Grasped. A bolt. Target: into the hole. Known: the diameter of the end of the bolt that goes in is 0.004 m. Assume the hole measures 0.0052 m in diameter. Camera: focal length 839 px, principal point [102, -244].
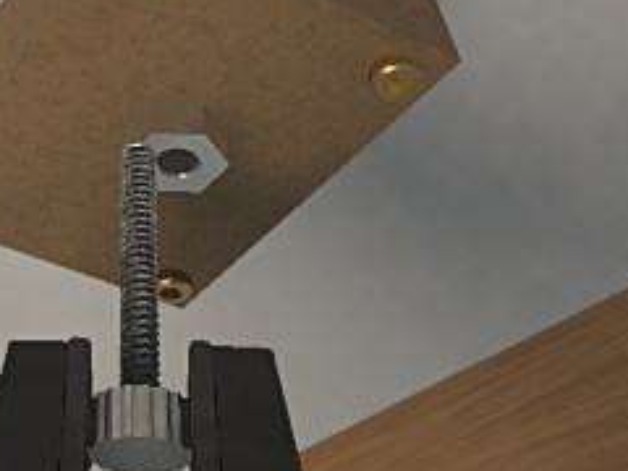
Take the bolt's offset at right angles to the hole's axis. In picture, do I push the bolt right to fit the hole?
Yes
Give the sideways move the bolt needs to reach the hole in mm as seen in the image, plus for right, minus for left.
+4.5 mm
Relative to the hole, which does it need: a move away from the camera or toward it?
away
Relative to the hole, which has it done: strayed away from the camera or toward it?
toward
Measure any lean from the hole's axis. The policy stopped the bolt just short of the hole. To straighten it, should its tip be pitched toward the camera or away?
Its tip should be pitched away from the camera.
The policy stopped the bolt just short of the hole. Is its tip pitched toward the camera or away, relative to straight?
Its tip is pitched toward the camera.
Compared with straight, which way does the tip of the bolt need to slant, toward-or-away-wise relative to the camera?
Away from the camera
